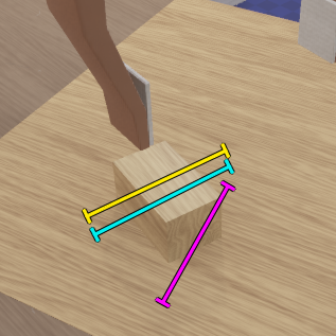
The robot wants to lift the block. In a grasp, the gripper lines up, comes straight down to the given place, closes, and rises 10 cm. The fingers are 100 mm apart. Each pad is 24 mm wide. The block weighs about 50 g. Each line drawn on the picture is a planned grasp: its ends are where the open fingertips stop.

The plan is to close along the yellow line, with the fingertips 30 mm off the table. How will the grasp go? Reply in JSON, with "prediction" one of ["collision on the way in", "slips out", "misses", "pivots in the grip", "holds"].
{"prediction": "holds"}
